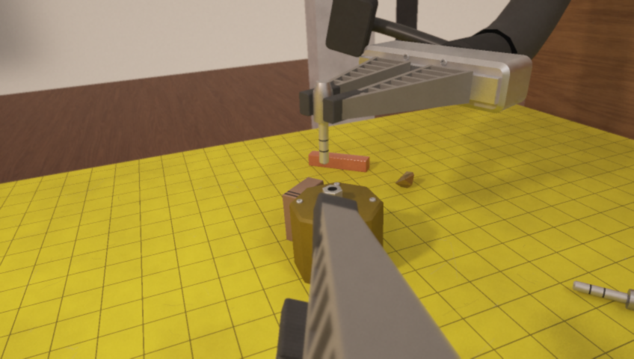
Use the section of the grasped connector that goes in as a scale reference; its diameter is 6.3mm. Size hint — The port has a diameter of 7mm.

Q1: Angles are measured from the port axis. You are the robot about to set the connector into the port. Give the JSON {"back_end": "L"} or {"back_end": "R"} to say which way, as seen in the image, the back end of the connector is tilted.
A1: {"back_end": "R"}

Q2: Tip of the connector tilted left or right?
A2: Left

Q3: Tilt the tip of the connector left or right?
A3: Right

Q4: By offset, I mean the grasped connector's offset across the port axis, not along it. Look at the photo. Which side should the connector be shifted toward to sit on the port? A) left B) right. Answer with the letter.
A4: B

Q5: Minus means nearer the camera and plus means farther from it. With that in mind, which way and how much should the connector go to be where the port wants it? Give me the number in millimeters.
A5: +4.5 mm

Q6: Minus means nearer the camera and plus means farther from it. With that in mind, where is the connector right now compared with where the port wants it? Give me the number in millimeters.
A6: -4.5 mm

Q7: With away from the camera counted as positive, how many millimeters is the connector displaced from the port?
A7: -4.5 mm
